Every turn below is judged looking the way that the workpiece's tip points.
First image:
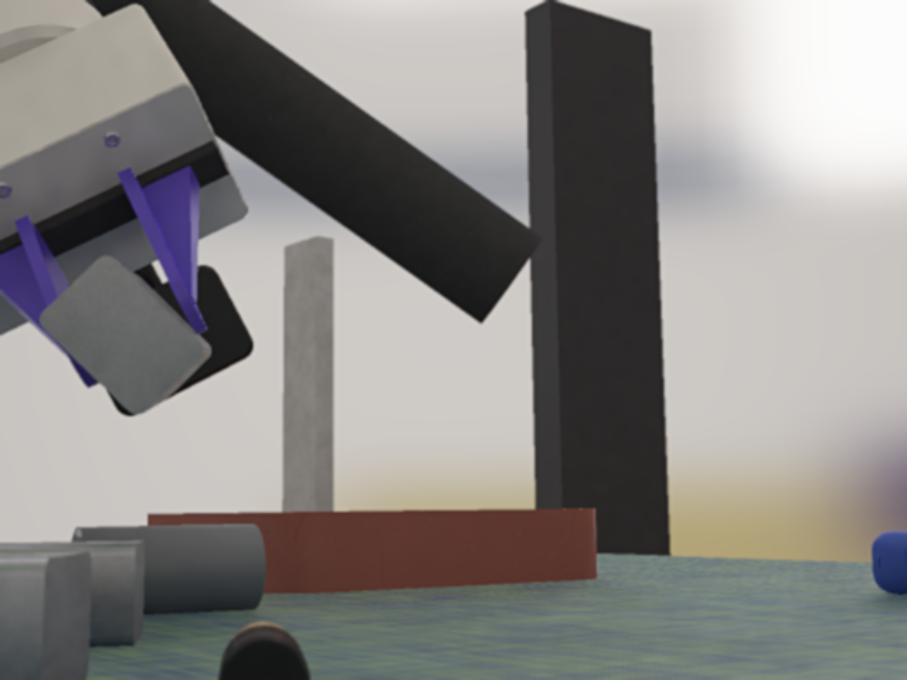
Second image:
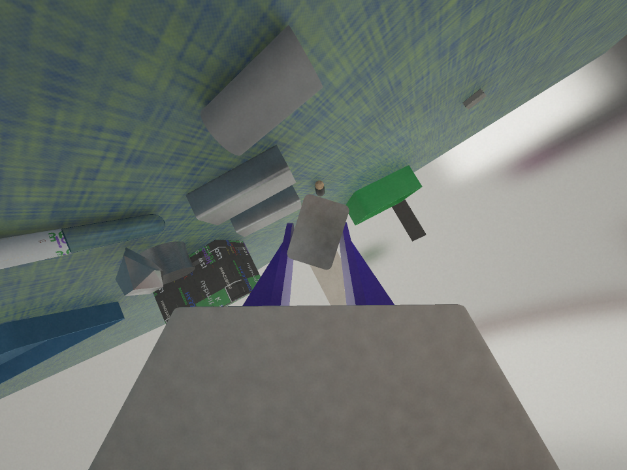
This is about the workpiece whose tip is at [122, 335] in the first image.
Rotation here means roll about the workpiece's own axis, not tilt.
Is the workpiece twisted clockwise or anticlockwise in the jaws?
clockwise
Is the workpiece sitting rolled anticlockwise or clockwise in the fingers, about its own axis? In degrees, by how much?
18 degrees clockwise
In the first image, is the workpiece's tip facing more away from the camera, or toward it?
toward
